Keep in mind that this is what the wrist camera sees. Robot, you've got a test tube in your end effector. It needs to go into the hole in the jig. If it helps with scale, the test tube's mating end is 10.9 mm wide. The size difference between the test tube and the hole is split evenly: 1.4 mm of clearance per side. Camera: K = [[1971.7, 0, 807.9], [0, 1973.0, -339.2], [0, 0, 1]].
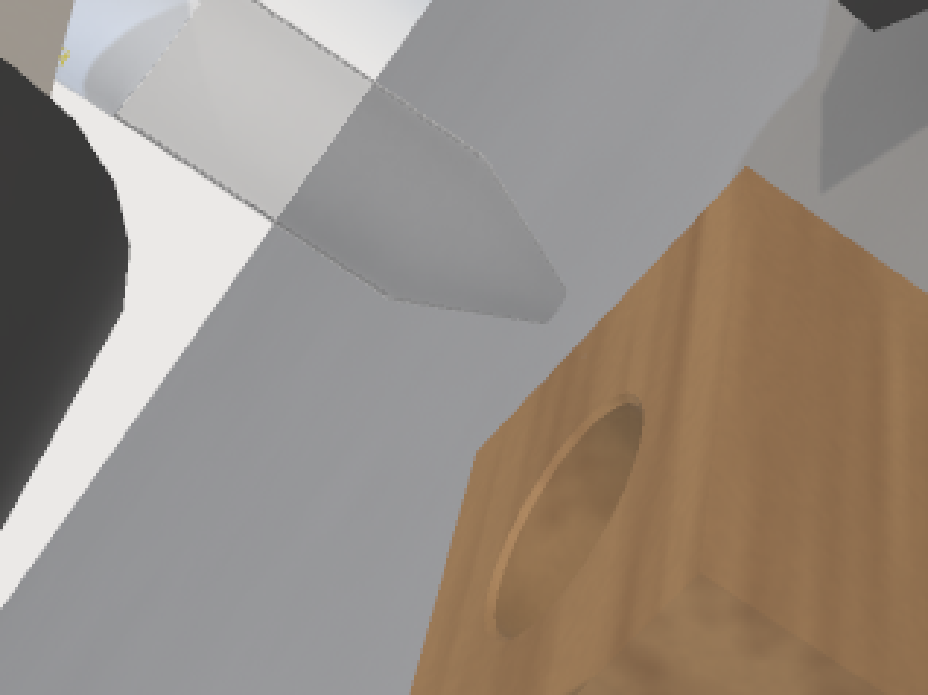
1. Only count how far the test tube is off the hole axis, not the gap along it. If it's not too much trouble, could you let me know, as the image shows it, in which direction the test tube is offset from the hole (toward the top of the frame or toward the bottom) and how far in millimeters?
Toward the top of the frame, 9.5 mm

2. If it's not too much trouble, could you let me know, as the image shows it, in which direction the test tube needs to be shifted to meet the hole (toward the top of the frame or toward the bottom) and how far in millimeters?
Toward the bottom of the frame, 9.5 mm

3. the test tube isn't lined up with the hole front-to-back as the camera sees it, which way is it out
back, away from the camera
